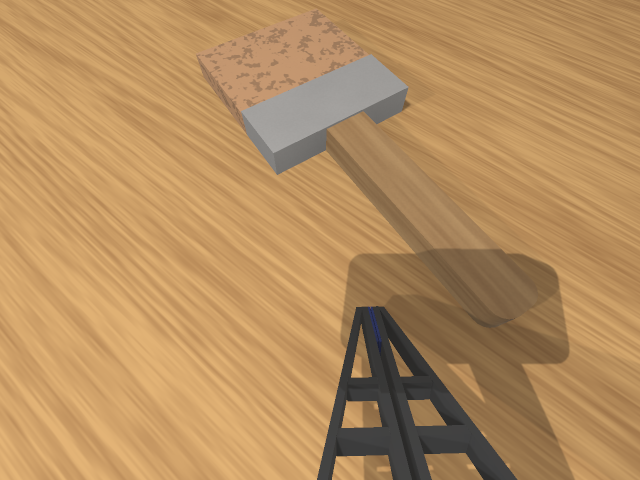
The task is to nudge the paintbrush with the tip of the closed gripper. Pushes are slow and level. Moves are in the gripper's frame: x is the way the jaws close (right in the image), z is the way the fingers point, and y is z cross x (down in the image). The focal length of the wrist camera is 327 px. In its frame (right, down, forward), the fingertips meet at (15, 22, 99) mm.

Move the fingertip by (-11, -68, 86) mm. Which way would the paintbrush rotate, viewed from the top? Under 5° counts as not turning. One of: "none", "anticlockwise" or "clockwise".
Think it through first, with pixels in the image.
The push goes from (369, 313) to (324, 74).
In the image, it goes mostly up.
The center of mass is at (331, 117). Projected to the push's height, it's at (331, 112).
The push's line passes through the center of mass.
Pushing up, through the center of mass, slides it with almost no turn.
Answer: none
